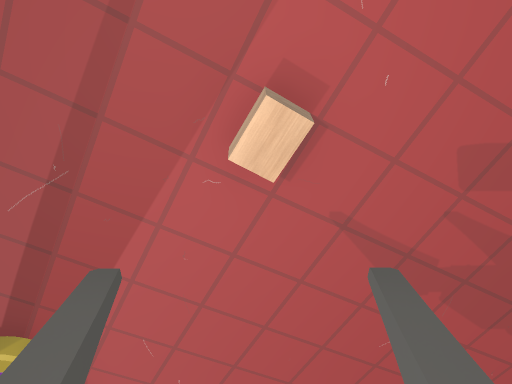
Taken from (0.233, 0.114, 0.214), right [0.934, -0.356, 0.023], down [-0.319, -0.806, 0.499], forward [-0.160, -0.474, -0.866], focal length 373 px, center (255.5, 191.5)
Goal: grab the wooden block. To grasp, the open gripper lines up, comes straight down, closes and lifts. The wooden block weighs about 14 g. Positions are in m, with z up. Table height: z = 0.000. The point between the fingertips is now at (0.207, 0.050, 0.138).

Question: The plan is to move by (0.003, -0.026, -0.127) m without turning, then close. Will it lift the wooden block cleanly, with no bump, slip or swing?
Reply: Yes

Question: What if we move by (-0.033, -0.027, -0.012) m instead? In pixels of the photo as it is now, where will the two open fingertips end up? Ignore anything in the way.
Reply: (89, 332) and (282, 330)

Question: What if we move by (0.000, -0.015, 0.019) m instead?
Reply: (128, 371) and (401, 368)
